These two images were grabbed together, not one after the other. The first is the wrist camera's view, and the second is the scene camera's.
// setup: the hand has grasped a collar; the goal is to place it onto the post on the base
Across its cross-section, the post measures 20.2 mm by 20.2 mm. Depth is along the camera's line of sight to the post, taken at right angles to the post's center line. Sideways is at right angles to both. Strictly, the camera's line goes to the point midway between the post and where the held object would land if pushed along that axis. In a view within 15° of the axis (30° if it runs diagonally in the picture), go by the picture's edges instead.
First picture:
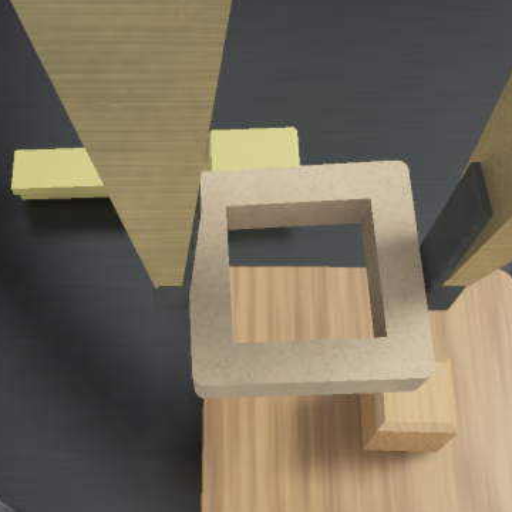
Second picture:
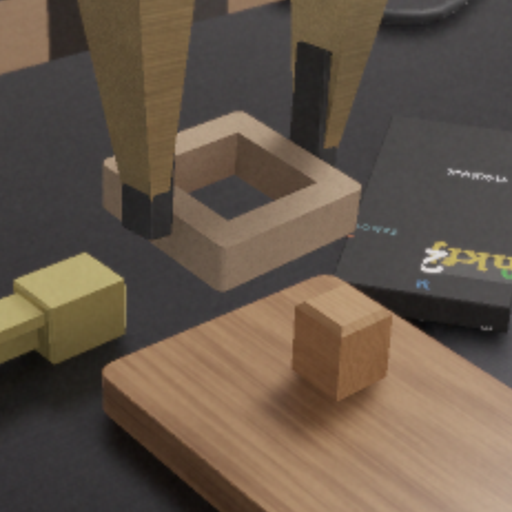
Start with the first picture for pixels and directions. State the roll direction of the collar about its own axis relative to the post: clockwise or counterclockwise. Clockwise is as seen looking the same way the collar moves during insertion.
Counterclockwise
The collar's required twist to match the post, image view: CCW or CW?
CW
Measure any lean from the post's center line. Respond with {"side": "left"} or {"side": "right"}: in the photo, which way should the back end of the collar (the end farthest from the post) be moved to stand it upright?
{"side": "left"}
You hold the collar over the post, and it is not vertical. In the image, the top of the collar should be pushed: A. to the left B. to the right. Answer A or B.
A
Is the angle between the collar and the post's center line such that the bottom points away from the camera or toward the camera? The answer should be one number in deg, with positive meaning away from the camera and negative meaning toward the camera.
+4
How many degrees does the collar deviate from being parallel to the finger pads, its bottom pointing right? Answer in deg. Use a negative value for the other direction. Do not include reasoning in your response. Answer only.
+6
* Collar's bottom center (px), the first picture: [298, 289]
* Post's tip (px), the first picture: [415, 391]
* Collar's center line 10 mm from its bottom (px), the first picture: [301, 275]
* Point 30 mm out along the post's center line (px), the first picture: [443, 354]
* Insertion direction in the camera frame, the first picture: [0.10, 0.40, 0.91]
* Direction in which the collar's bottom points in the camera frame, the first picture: [0.11, 0.33, 0.94]
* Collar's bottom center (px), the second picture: [229, 217]
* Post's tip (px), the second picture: [344, 304]
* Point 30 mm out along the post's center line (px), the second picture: [351, 214]
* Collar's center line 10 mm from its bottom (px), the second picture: [232, 186]
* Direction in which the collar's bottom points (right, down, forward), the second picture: [-0.10, 0.82, 0.57]
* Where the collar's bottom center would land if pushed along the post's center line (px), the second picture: [226, 319]
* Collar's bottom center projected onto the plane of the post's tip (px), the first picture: [287, 338]
